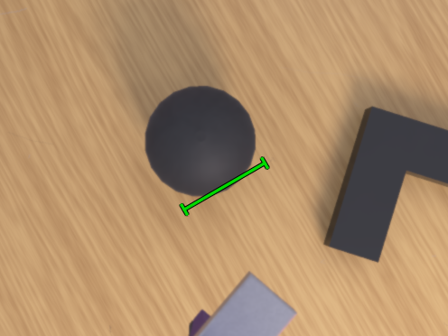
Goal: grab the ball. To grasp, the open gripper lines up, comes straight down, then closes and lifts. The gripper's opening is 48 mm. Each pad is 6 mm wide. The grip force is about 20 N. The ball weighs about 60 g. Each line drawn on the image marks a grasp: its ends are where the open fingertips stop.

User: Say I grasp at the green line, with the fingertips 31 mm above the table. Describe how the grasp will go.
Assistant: A finger catches its edge, and pushes it aside.
